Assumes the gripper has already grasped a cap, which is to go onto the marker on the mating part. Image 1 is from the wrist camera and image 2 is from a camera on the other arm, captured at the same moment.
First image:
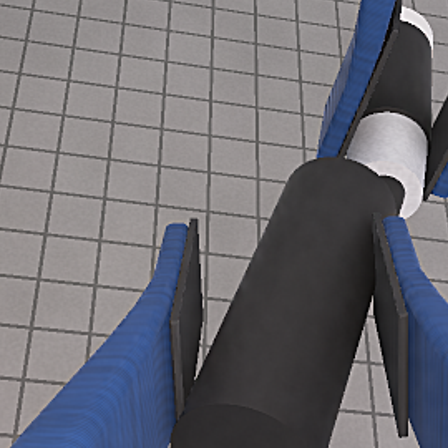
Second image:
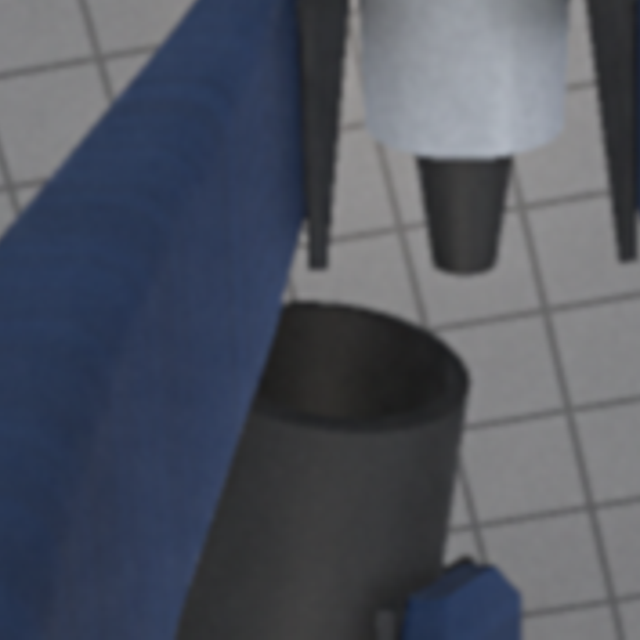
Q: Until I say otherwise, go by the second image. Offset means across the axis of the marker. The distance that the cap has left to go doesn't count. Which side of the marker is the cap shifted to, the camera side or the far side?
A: The camera side, 4.4 mm.
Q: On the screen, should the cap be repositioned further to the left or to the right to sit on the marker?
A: It should be repositioned further to the right.
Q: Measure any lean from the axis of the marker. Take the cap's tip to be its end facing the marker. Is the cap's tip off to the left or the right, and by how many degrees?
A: The right, 8°
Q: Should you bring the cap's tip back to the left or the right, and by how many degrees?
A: The left, 8°
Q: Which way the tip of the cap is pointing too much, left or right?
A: It points too much to the right.
